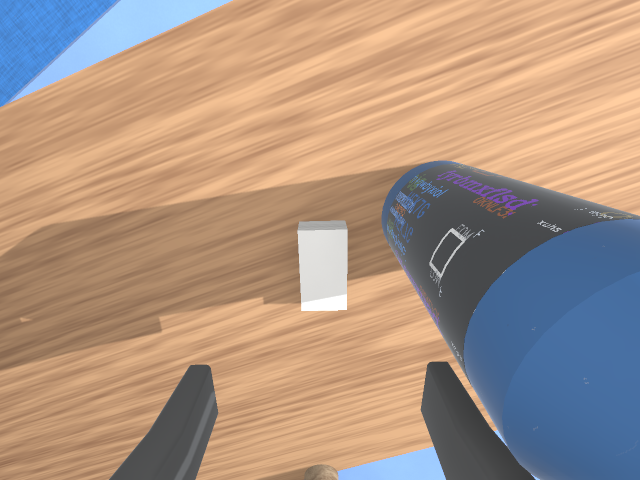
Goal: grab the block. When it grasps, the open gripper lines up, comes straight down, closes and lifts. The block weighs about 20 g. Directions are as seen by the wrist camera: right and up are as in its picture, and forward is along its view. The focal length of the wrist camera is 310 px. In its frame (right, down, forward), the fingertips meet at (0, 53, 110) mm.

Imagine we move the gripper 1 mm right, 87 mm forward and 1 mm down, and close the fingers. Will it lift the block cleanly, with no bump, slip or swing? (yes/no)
no

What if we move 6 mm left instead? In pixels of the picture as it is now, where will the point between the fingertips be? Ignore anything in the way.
(302, 389)

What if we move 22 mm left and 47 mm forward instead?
(276, 344)

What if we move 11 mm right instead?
(351, 389)

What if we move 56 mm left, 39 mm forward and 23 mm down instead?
(202, 398)

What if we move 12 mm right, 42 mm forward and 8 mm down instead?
(344, 365)

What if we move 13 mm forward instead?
(319, 374)

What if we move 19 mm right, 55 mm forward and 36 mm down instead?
(354, 408)

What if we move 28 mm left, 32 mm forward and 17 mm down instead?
(258, 393)
